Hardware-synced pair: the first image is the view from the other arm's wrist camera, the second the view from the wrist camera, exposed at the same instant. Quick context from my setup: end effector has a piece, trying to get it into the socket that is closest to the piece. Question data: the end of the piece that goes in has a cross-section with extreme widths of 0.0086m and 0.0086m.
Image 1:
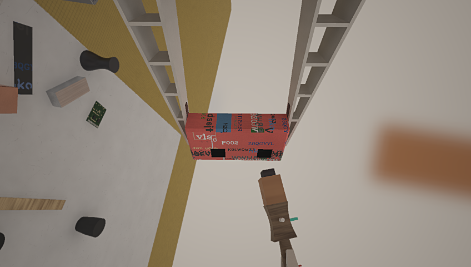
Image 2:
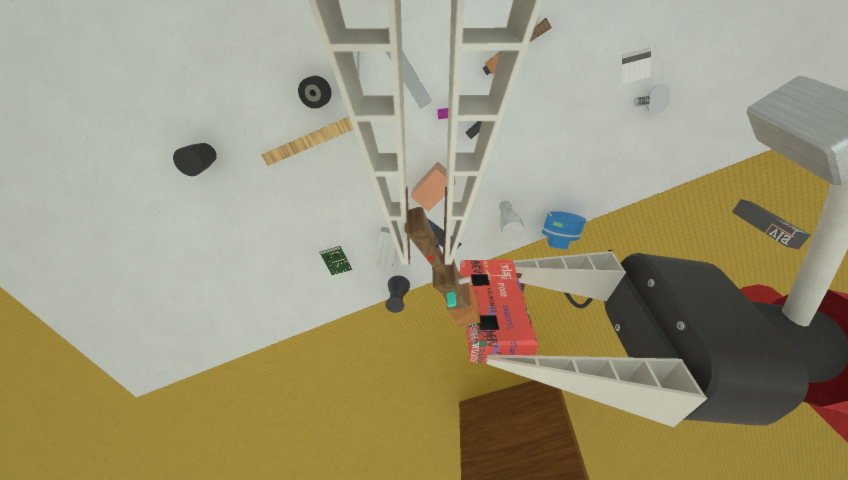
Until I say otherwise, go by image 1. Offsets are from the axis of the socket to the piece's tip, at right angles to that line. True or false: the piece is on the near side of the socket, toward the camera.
False
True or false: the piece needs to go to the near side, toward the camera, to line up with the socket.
True
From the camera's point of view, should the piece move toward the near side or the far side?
Toward the near side.
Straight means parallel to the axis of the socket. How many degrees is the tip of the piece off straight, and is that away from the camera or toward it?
22°, toward the camera
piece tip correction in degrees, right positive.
8
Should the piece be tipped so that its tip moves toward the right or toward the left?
Its tip should move toward the right.
